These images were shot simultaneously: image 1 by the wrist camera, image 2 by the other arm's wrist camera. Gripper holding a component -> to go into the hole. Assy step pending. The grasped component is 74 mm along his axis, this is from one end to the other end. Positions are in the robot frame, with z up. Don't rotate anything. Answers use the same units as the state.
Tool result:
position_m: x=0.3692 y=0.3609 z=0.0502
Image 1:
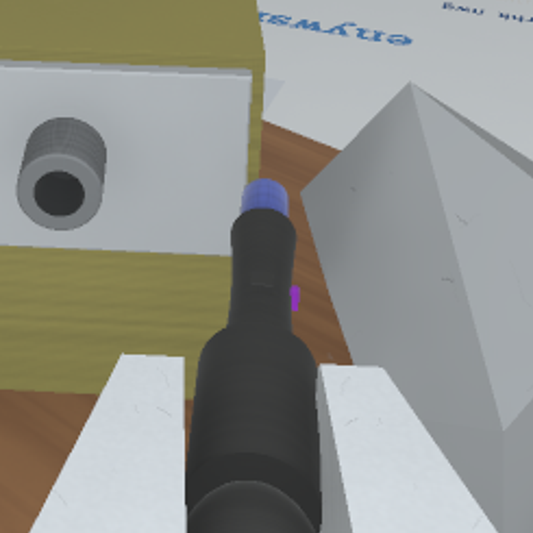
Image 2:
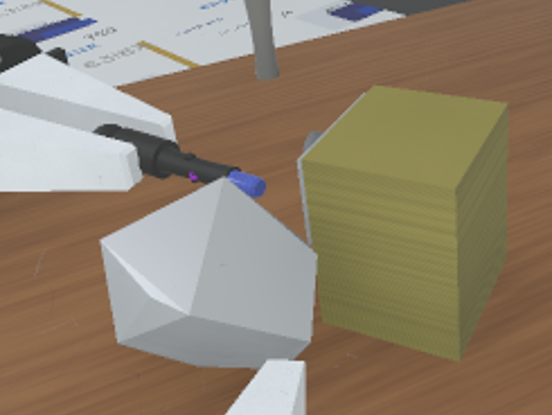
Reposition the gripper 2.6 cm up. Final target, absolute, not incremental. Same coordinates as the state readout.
x=0.3692 y=0.3609 z=0.0762
